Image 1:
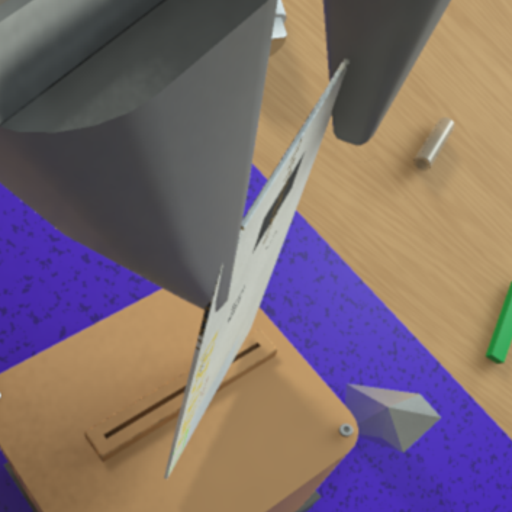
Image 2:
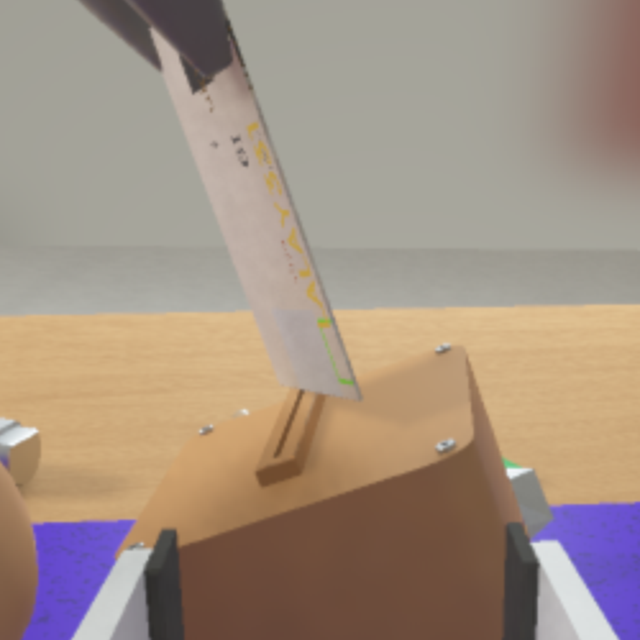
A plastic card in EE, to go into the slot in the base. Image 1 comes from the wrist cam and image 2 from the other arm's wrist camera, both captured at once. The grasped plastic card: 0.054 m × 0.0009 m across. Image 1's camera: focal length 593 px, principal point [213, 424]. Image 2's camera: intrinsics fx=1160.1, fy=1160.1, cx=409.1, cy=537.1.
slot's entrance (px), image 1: [186, 388]
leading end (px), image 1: [209, 398]
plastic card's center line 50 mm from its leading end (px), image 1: [246, 288]
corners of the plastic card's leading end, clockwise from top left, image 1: [245, 332], [248, 333], [169, 475], [166, 473]
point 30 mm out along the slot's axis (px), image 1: [194, 330]
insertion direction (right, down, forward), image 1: [-0.11, 0.41, 0.91]
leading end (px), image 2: [318, 392]
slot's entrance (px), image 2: [291, 419]
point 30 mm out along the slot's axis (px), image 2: [240, 295]
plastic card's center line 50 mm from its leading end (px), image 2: [239, 176]
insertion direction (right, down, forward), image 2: [0.33, 0.87, 0.36]
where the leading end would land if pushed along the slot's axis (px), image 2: [323, 405]
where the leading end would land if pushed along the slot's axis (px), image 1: [208, 404]
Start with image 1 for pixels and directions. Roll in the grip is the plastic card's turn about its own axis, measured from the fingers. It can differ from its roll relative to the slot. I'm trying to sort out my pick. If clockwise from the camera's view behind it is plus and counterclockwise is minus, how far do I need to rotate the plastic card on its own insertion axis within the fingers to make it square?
9.9°
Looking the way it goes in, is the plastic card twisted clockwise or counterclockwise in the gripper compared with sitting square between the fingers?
It's twisted counterclockwise in the gripper.
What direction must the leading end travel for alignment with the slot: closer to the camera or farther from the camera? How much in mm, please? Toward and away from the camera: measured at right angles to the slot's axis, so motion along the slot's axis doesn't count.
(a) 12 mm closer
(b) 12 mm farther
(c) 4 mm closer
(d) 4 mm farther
d
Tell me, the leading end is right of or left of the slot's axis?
right
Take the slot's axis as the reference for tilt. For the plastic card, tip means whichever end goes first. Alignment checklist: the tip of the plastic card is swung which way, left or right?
left
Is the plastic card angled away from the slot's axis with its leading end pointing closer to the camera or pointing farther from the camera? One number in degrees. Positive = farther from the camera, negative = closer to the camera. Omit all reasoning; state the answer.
-0.9
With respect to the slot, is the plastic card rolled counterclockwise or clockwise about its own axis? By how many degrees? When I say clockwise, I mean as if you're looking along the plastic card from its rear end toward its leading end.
counterclockwise, 27.6°
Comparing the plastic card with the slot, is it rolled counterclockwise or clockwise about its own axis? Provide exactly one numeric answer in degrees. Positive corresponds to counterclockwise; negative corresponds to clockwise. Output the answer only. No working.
+27.6
